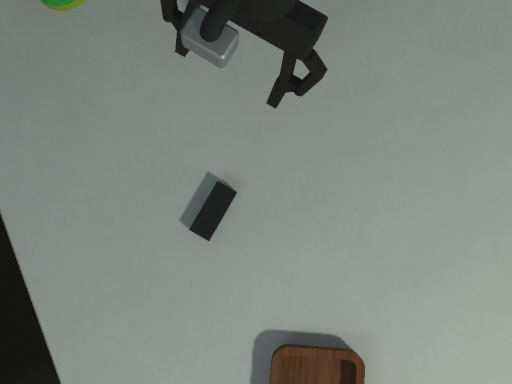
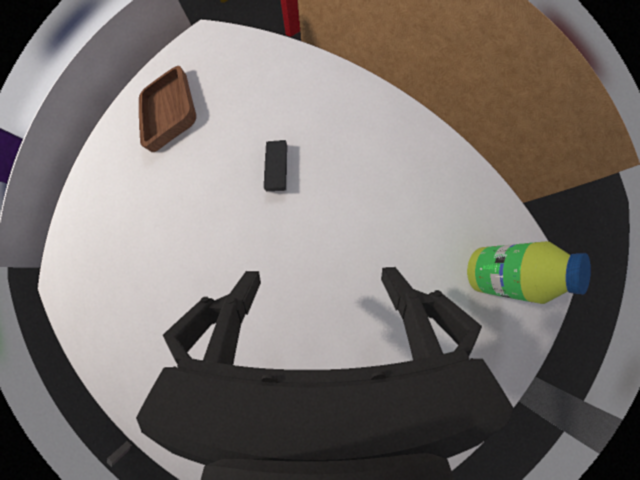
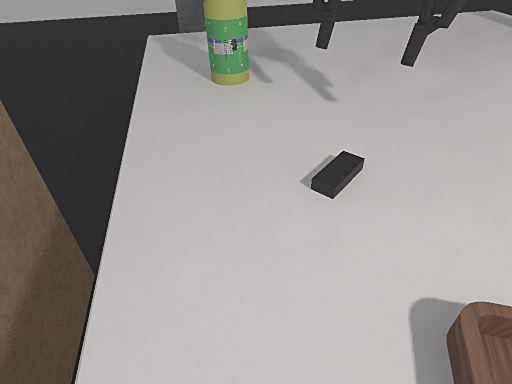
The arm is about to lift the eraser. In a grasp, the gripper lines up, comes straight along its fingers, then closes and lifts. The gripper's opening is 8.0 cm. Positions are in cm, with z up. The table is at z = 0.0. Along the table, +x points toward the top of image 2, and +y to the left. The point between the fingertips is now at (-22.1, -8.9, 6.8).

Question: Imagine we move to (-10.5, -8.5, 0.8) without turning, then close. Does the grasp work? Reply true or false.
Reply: false
